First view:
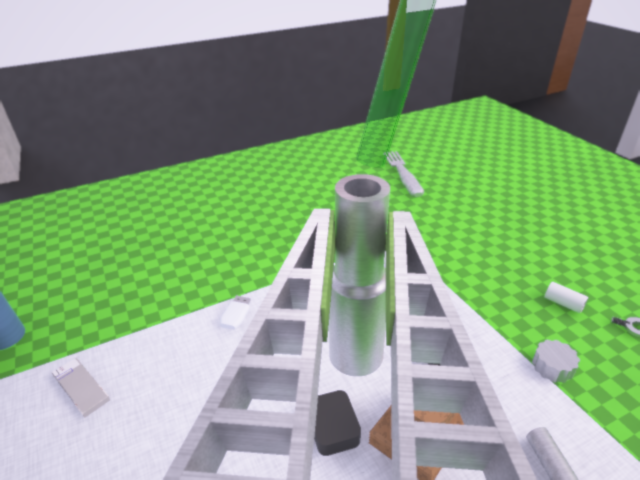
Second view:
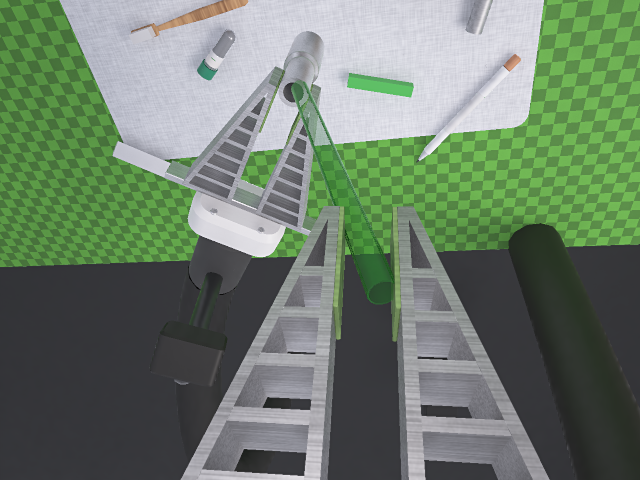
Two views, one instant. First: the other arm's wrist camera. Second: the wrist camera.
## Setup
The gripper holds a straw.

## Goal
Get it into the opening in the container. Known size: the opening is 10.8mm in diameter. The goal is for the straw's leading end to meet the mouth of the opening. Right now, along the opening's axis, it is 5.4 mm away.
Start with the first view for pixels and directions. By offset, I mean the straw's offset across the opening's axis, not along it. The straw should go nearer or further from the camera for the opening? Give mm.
Nearer, 6 mm.

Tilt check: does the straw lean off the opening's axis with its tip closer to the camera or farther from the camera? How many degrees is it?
Closer, 8°

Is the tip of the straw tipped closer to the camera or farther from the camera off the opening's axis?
Closer

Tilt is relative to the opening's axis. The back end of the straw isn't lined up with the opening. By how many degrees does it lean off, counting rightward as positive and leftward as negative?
+13°
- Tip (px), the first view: [370, 161]
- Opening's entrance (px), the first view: [362, 187]
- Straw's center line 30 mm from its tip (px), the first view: [402, 54]
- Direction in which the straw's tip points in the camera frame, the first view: [-0.22, 0.84, 0.49]
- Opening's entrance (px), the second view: [293, 92]
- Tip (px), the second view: [299, 88]
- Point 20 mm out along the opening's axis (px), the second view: [287, 108]
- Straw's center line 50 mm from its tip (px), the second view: [317, 131]
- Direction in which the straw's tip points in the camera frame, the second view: [-0.18, -0.60, 0.78]
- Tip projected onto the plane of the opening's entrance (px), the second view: [300, 84]
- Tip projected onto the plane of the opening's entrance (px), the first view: [369, 178]
